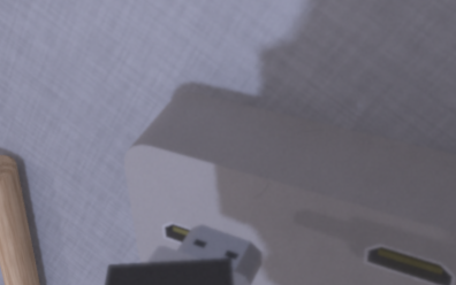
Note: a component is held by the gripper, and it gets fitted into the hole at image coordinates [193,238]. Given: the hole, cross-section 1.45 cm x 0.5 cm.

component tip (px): (226, 240)
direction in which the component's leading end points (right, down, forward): [0.47, -0.45, 0.76]

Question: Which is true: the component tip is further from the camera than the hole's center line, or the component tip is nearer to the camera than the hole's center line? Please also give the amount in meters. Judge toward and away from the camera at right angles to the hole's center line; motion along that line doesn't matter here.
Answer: nearer, 0.022 m
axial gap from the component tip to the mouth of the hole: 0.012 m

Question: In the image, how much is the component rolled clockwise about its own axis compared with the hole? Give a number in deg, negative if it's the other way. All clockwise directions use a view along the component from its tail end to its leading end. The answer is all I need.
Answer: -0.4
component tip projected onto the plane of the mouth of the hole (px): (251, 197)
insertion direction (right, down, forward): [0.45, -0.46, 0.77]
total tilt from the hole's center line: 1.3°
